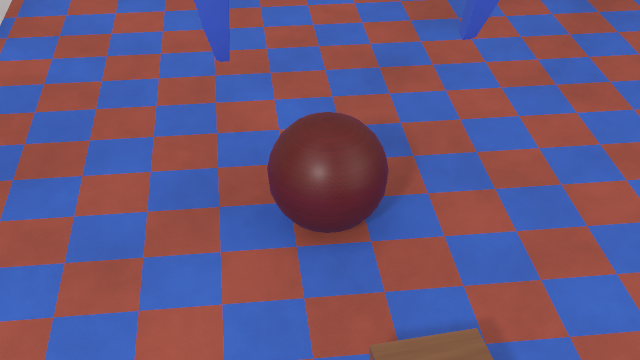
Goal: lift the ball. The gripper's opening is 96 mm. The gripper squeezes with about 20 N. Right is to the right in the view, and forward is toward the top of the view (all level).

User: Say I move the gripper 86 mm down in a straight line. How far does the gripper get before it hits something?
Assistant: All the way
